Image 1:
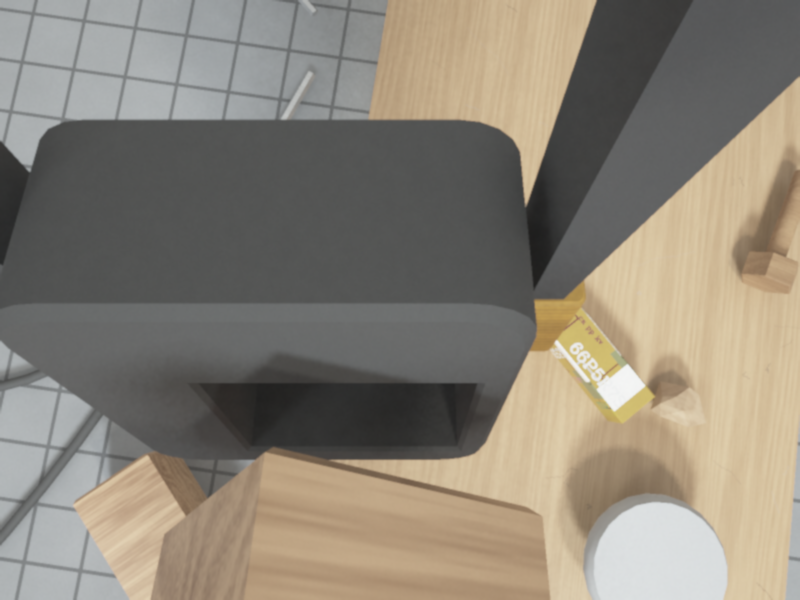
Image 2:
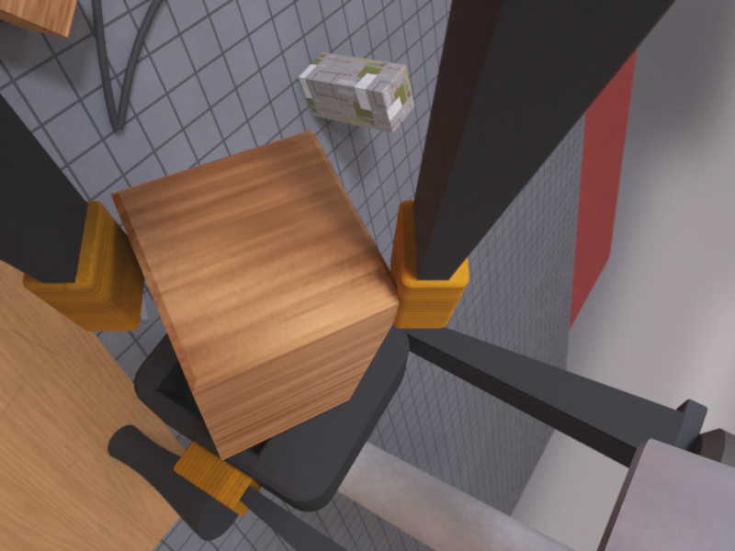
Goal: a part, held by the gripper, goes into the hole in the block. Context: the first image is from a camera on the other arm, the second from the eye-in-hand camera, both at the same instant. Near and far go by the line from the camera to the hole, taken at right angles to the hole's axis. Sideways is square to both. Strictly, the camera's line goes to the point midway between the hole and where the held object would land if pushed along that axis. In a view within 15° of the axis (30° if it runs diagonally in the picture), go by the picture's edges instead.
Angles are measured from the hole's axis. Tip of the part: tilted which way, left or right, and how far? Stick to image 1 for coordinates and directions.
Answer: 2.0° to the right
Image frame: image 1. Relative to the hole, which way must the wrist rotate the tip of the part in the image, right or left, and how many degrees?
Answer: Left, 2.0 degrees
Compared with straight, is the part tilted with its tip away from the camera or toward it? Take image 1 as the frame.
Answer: It's tilted with its tip away from the camera.
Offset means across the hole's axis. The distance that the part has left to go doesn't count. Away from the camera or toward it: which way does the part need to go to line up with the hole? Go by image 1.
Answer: away
